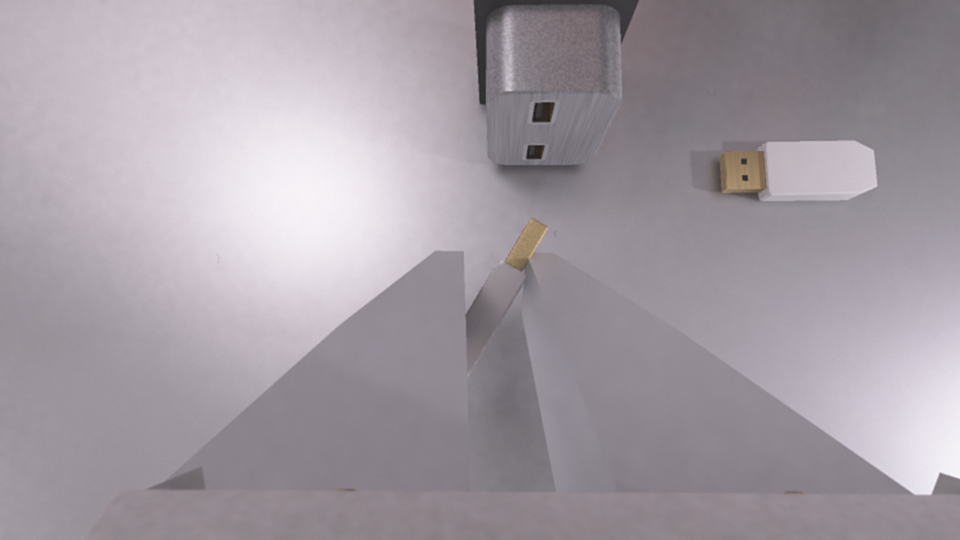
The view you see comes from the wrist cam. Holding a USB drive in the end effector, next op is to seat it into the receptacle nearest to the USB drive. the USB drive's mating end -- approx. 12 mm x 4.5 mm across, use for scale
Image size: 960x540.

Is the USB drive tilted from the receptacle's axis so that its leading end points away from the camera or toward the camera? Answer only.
Toward
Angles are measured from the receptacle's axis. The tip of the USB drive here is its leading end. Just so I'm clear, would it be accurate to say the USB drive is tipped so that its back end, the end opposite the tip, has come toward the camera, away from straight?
No
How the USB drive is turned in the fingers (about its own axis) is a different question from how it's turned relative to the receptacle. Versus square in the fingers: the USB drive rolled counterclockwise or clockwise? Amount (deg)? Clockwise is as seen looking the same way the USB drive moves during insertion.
Counterclockwise, 3°
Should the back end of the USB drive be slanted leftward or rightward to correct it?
It should be slanted rightward.
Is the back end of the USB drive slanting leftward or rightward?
It slants leftward.
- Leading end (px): [537, 224]
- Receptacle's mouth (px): [543, 112]
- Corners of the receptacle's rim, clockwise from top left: [534, 102], [555, 101], [550, 122], [531, 122]
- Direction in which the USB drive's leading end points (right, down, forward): [0.51, -0.86, 0.00]
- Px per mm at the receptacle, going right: 4.1
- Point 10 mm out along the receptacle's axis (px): [543, 151]
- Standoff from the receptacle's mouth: 28.1 mm
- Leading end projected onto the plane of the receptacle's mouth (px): [537, 111]
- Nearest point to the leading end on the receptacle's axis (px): [544, 225]
